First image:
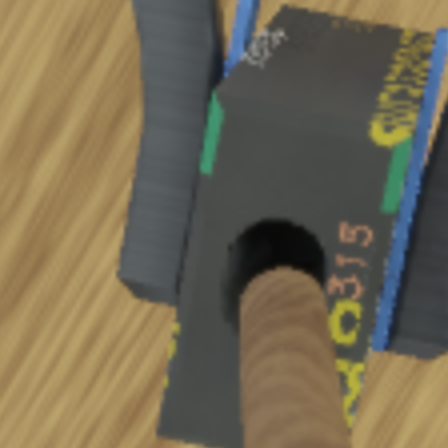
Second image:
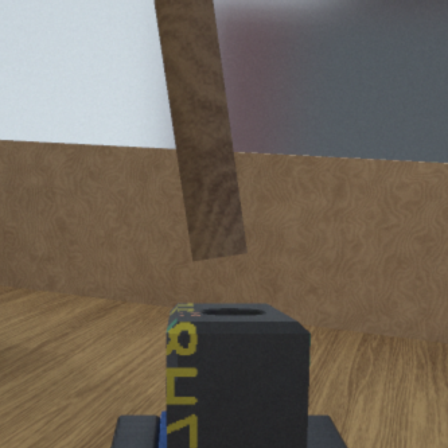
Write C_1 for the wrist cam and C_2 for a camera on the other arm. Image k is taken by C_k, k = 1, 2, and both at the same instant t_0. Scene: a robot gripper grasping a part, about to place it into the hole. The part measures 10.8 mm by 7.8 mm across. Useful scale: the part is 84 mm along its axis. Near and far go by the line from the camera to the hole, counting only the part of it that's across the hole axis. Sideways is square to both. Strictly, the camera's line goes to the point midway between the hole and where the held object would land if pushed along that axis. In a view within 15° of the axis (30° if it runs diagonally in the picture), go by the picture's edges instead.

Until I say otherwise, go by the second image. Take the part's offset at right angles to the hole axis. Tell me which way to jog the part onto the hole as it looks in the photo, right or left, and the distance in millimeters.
Right, 2.1 millimeters
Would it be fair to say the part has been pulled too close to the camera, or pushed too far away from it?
pushed
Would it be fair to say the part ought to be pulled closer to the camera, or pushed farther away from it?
pulled
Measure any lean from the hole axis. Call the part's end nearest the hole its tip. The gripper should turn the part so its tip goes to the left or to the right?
So the tip goes to the left.
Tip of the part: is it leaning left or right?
Right.
